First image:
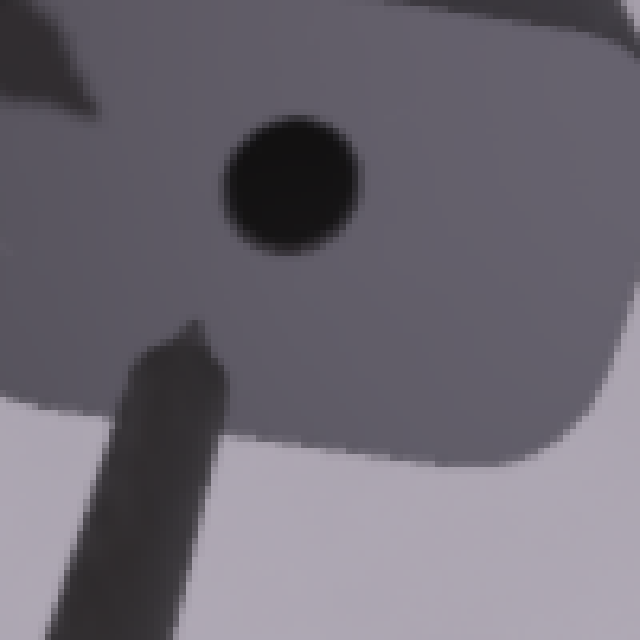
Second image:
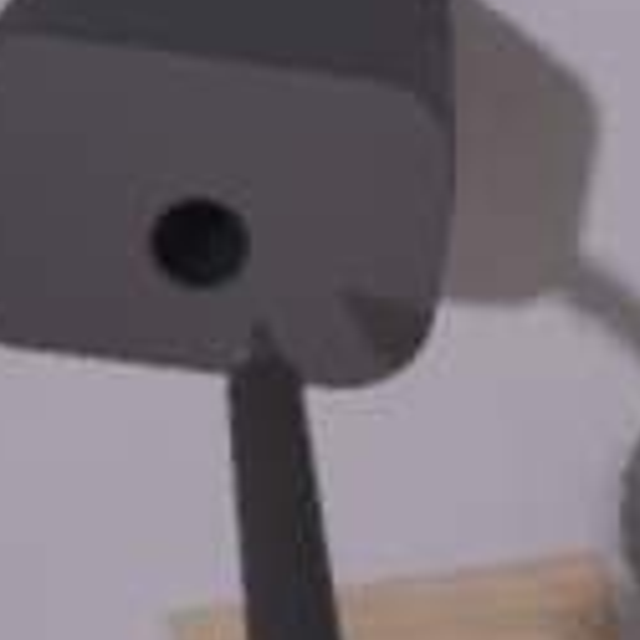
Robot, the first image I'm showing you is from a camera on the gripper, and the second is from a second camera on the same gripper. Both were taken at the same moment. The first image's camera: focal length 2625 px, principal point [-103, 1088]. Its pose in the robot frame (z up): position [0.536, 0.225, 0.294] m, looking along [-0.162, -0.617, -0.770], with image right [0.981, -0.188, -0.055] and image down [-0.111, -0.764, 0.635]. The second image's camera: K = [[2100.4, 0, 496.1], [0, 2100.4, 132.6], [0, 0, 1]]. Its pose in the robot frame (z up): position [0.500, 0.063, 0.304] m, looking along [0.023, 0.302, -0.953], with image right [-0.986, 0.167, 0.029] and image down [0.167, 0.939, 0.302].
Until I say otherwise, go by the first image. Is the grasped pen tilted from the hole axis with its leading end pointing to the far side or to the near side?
Far side
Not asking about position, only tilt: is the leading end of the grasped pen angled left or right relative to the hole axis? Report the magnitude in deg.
Right, 7°
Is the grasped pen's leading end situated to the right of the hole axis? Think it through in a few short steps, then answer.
Leading end at [196, 323], hole at [291, 186]
Gap along the axis ≈ 25.4 mm
Pushed straight in, it lands at [186, 197]
Its miss has a component of 105.9 px left
Scale that way ≈ 12.23 px/mm
Offset = 105.9 / 12.23 = 8.7 mm
=> No
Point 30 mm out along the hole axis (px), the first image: [315, 337]
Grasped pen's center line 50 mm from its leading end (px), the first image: [119, 605]
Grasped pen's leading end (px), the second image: [257, 323]
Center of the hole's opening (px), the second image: [199, 245]
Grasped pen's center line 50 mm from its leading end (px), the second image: [289, 598]
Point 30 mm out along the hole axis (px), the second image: [168, 350]
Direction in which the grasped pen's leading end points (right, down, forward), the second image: [-0.16, -0.36, 0.92]
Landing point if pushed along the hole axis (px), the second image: [274, 237]
